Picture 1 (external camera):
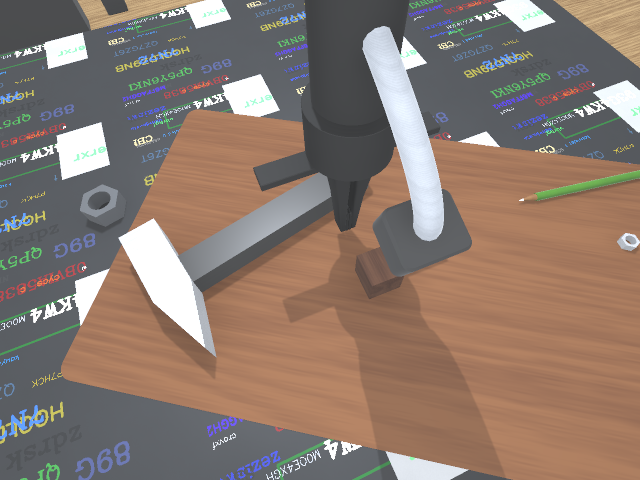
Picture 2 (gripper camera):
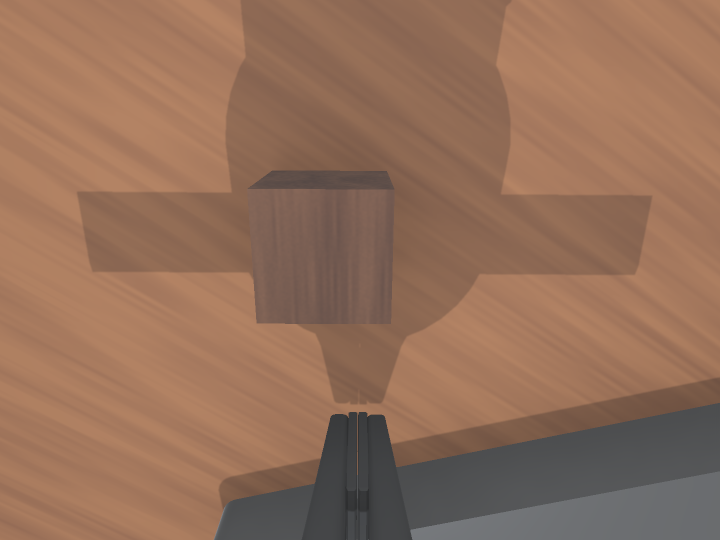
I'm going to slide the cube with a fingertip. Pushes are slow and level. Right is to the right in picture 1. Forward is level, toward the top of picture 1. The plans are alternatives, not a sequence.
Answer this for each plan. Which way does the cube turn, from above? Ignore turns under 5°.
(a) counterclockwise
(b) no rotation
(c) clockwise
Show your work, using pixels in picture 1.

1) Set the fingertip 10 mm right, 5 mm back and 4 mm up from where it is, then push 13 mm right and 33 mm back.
Center of mass: (378, 271)
Path: (356, 226) to (374, 260)
The line of the push goes through the center of mass.
That leaves almost no lever to turn it.
Answer: b

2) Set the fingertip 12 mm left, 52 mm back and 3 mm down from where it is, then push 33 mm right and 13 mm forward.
Center of mass: (378, 271)
Path: (332, 280) to (371, 265)
Looking along the push, its line passes 9 mm left of the center of mass.
Pushing on the left turns it clockwise.
Answer: c

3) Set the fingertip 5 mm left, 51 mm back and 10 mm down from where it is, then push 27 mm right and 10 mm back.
Center of mass: (378, 271)
Path: (341, 282) to (374, 293)
Looking along the push, its line passes 15 mm right of the center of mass.
Pushing on the right turns it counterclockwise.
Answer: a

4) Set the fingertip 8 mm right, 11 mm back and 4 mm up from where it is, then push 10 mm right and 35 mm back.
Center of mass: (378, 271)
Path: (354, 231) to (368, 269)
Looking along the push, its line passes 8 mm right of the center of mass.
Pushing on the right turns it counterclockwise.
Answer: a

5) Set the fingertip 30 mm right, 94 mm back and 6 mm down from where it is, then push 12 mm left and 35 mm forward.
Center of mass: (378, 271)
Path: (387, 331) to (369, 289)
Looking along the push, its line passes 12 mm left of the center of mass.
Pushing on the left turns it clockwise.
Answer: c
